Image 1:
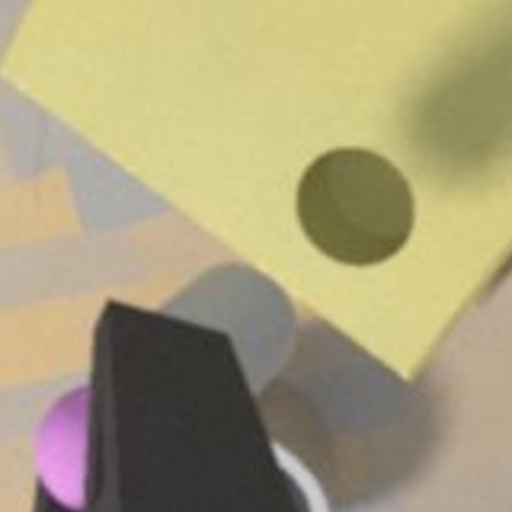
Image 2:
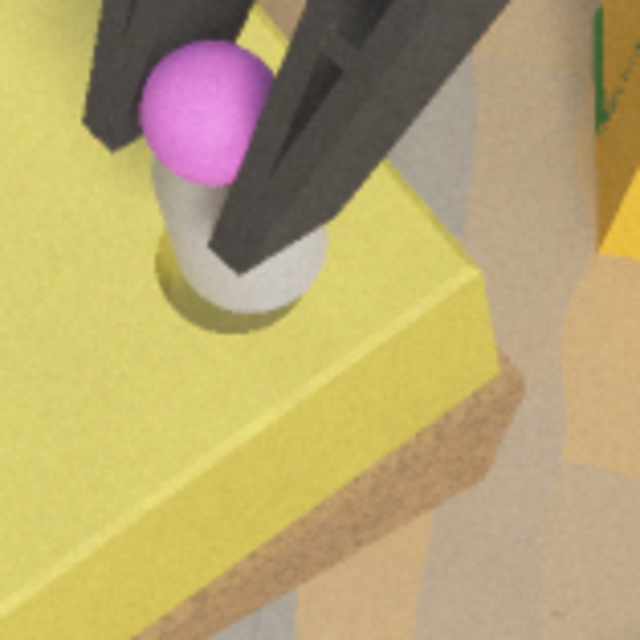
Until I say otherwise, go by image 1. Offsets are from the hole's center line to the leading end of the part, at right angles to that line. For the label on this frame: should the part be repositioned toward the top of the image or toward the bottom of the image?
Top
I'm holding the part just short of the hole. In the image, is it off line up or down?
down
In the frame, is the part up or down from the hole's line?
It's down from the line in the frame.
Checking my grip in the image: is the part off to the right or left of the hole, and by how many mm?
Left, 3.8 mm
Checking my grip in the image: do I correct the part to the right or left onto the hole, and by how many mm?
Right, 3.8 mm
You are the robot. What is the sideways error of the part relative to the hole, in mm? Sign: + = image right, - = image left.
-3.8 mm
